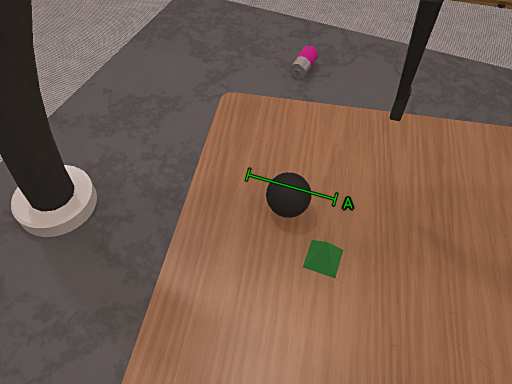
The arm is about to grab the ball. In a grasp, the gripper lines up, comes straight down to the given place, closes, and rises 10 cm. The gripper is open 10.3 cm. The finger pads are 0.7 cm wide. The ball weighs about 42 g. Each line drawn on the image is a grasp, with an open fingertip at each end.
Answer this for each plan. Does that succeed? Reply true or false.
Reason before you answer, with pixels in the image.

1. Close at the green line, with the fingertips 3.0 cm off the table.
Open fingertips: (248, 174) and (335, 199)
Way in: clear.
The fingers overlap it by 2.0 cm from their tips.
Width at the pads: 4.8 cm
Once gripped, the pads press on it about 15° from head-on.
Weight: about 42 g
Center of mass: (288, 195), 0.8 cm horizontally from the middle of where it's gripped
The pads can hold that.
Answer: true
